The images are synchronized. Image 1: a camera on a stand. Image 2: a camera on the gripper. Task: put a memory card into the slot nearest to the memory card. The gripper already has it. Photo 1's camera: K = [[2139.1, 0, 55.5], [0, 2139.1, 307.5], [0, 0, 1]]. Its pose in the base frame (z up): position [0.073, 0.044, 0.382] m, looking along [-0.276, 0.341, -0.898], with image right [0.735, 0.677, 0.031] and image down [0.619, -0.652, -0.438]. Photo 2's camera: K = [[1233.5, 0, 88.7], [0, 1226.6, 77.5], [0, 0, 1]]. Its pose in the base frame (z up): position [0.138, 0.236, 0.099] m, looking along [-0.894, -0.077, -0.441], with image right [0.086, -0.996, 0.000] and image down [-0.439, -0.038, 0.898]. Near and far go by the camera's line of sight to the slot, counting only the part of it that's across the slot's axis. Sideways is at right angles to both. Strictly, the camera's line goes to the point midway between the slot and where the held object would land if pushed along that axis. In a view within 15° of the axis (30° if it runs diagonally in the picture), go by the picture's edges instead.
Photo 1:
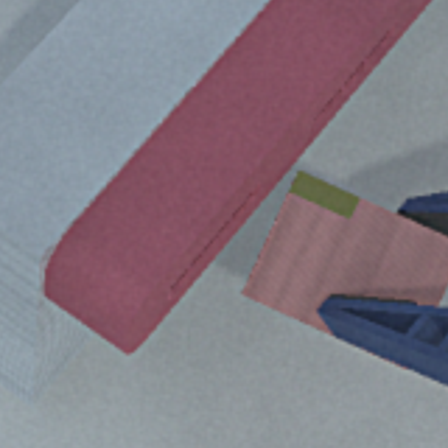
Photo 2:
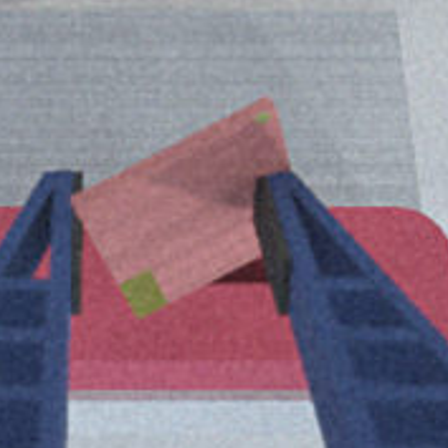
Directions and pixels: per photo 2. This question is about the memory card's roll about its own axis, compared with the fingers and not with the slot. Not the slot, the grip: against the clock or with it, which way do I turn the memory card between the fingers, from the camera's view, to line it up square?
with
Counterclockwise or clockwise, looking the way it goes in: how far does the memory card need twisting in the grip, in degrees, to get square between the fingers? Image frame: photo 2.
clockwise, 24 degrees
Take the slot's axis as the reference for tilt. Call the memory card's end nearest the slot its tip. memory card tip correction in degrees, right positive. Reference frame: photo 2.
-15
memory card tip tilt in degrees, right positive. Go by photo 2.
15
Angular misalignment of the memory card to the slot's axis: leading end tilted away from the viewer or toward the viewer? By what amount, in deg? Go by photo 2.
0°
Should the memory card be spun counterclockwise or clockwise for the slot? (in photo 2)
Clockwise
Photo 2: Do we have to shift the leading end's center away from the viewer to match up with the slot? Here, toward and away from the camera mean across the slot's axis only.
yes
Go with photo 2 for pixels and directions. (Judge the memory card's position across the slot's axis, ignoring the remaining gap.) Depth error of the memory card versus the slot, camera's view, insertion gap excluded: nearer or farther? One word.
nearer
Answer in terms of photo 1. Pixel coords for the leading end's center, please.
[269, 232]
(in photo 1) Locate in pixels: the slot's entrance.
[215, 240]
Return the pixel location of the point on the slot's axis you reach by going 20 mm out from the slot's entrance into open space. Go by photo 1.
[308, 304]
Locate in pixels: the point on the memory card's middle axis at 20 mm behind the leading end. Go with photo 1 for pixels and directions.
[374, 279]
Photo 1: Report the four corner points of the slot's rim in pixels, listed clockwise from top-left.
[258, 185], [256, 196], [171, 296], [173, 286]
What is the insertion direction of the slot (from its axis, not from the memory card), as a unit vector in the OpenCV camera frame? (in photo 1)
[-0.79, -0.56, 0.25]
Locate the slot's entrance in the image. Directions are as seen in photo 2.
[259, 268]
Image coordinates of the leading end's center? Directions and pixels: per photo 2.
[218, 269]
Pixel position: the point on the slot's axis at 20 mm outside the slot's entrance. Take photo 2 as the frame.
[280, 217]
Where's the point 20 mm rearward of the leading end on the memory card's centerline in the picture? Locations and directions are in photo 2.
[191, 201]
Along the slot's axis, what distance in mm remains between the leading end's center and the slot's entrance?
7.0 mm
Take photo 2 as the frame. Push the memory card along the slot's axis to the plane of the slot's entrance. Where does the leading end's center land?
[213, 285]
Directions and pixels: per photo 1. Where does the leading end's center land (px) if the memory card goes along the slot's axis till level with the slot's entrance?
[237, 210]
